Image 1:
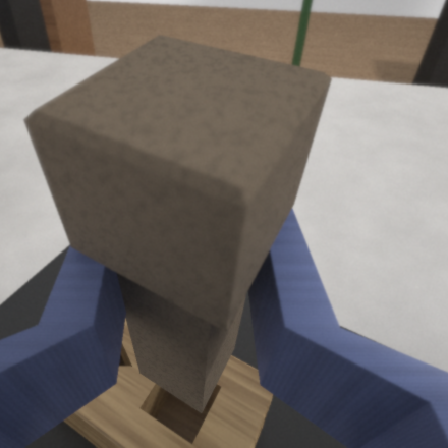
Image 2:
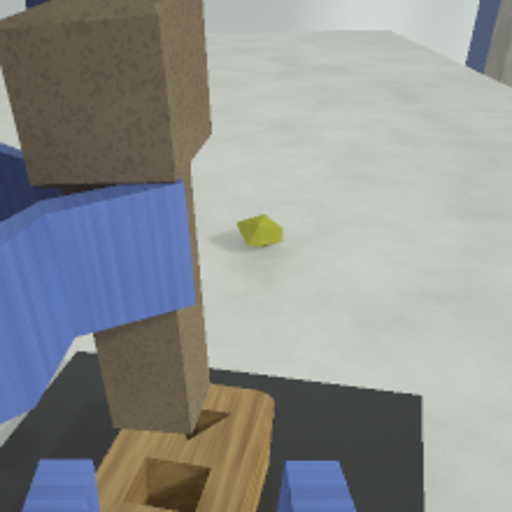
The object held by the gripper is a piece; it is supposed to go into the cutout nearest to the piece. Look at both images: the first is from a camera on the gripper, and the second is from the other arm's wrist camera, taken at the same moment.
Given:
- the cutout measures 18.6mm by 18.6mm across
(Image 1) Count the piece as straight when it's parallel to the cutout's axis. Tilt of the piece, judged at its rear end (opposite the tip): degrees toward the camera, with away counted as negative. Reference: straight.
6°
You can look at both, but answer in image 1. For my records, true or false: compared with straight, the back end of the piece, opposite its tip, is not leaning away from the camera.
True
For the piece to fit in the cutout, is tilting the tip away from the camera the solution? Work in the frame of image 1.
No
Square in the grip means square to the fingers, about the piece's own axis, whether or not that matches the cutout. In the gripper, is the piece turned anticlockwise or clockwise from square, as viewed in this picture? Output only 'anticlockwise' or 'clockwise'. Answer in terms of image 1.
clockwise
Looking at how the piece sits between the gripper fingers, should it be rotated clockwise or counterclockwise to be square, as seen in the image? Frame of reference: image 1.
Counterclockwise
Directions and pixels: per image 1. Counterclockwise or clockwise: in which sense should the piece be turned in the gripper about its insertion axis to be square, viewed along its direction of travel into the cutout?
Counterclockwise
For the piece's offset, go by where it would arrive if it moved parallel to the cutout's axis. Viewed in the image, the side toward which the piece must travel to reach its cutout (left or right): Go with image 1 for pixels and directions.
Left
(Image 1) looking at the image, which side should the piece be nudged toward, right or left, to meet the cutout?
left
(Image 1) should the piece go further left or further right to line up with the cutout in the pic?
further left
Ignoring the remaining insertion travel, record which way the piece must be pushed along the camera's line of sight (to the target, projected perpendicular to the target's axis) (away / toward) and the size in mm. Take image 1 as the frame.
Away, 1.3 mm
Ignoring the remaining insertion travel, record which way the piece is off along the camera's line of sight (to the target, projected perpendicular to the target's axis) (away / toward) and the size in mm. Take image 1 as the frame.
Toward, 1.3 mm
